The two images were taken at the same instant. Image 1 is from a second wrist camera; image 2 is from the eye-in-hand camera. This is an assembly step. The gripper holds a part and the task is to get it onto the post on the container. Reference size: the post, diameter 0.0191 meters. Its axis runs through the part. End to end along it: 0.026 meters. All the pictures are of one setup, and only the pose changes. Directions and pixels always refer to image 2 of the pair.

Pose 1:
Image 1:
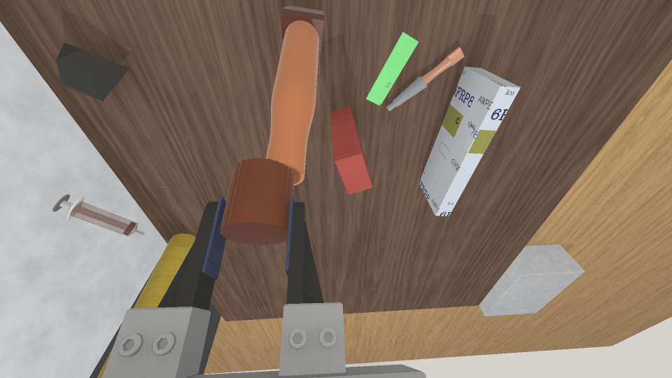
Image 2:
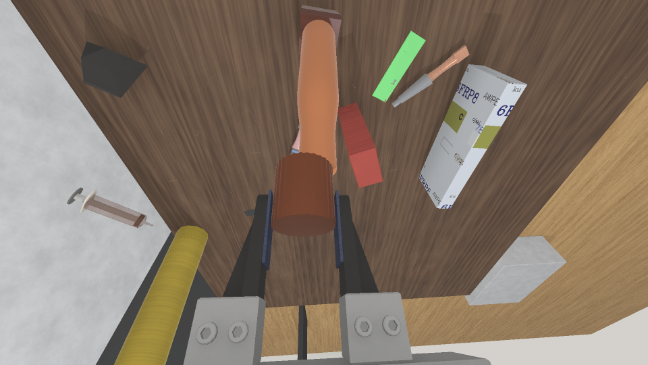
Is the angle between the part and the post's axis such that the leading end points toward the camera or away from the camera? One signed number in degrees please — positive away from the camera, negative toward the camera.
-1
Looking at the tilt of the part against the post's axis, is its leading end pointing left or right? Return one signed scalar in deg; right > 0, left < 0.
-2
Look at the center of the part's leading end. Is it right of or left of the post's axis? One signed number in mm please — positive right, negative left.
-6
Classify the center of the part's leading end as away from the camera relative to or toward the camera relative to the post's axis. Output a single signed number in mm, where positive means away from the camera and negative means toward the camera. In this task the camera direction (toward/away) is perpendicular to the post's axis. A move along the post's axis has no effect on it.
-10
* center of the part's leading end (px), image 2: (304, 169)
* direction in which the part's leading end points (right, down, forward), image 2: [-0.03, -0.86, 0.51]
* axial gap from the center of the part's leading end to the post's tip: 7 mm

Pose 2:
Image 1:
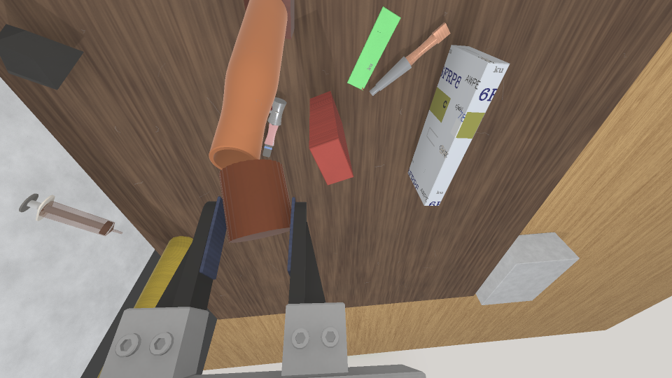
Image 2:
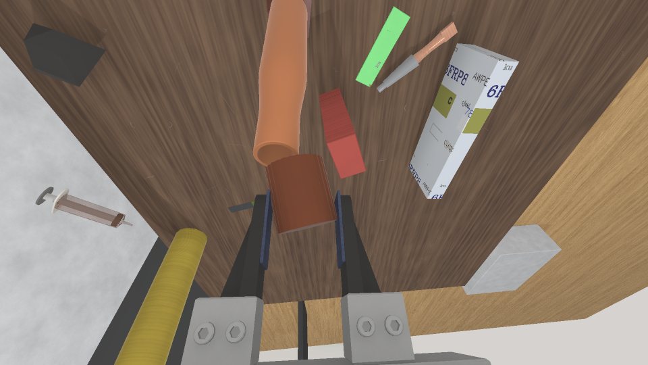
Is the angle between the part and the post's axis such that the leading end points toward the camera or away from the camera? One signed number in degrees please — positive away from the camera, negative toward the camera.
-16
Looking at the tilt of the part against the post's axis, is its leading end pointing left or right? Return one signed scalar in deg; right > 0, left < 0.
-15
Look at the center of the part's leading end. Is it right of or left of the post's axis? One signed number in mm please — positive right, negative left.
8
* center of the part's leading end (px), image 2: (294, 165)
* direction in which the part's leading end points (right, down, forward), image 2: [-0.24, -0.95, 0.21]
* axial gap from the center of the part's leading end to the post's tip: 5 mm

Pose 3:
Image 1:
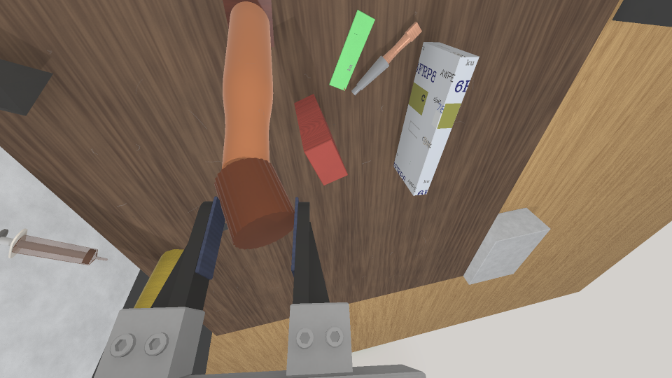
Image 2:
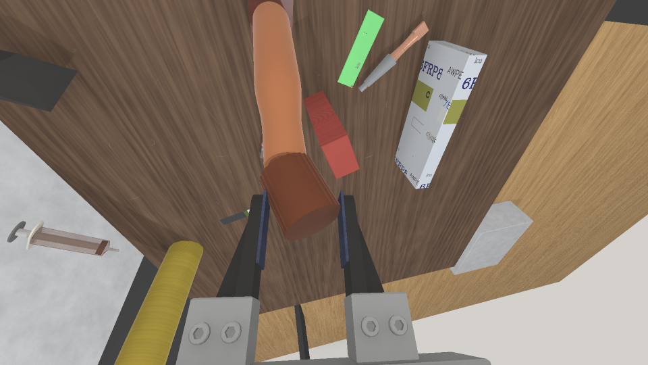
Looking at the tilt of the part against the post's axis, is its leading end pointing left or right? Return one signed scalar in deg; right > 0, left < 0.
-18
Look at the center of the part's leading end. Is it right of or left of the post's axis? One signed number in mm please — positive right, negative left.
0
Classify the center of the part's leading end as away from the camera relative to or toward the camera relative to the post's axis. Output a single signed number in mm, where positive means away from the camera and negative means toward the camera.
0
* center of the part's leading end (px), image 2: (287, 172)
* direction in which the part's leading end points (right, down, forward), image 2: [-0.47, -0.76, 0.45]
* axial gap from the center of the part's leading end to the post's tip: 4 mm

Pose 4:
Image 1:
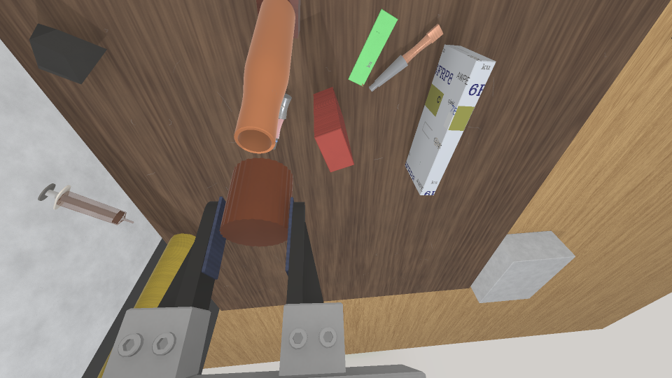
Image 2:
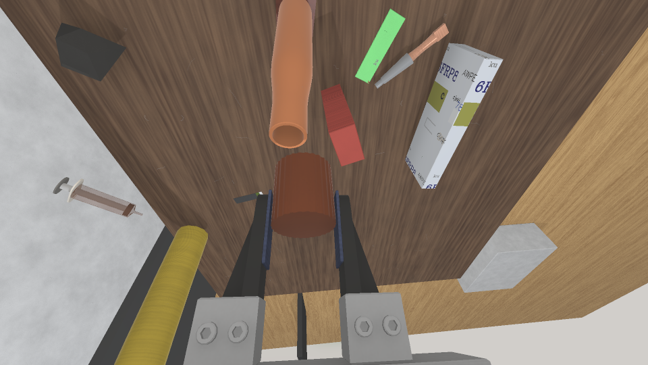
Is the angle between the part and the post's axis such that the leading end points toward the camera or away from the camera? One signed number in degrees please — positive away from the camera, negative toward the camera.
3
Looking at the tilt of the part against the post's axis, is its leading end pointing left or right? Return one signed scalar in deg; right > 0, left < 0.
-1
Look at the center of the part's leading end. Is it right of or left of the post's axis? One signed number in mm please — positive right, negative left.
8
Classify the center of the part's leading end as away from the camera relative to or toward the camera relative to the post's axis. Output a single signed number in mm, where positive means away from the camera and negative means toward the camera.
-5
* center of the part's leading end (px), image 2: (303, 170)
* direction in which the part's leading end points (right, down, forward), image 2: [-0.06, -0.83, 0.56]
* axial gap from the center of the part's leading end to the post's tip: 23 mm

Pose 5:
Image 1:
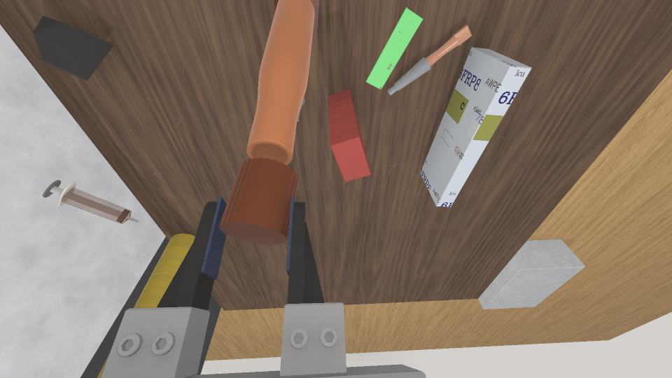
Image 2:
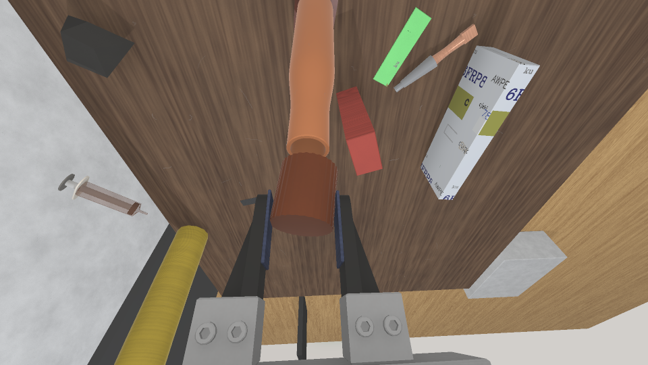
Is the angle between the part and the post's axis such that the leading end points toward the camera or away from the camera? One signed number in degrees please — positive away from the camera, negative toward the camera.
-1
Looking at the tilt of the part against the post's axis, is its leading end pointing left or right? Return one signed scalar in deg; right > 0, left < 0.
5
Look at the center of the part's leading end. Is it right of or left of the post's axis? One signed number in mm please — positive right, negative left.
1
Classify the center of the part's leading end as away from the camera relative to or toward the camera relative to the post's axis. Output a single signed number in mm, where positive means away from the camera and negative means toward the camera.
2
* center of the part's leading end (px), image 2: (309, 169)
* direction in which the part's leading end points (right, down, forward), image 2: [0.09, -0.87, 0.49]
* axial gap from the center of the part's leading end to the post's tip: 9 mm

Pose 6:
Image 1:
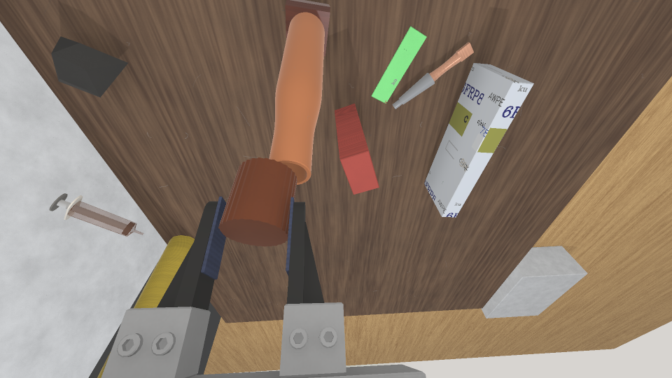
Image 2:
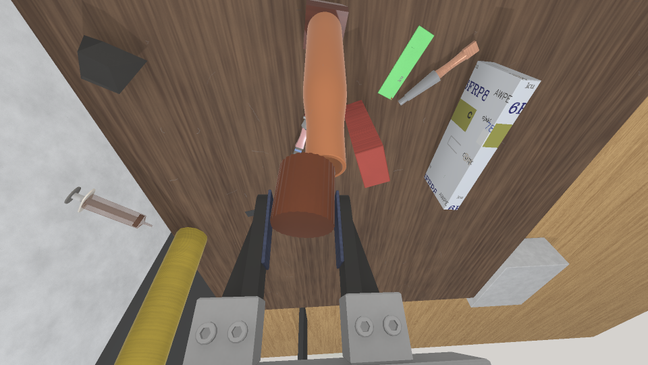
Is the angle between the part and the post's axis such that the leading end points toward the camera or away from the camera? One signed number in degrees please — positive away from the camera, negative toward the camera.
2
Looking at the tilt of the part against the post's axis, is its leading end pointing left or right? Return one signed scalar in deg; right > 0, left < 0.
2
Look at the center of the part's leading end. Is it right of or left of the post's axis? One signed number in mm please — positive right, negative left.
-8
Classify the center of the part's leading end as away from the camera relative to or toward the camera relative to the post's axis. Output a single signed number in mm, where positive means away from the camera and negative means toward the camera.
-3
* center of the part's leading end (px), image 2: (307, 170)
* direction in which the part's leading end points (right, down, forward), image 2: [0.04, -0.83, 0.56]
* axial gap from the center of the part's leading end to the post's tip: 4 mm
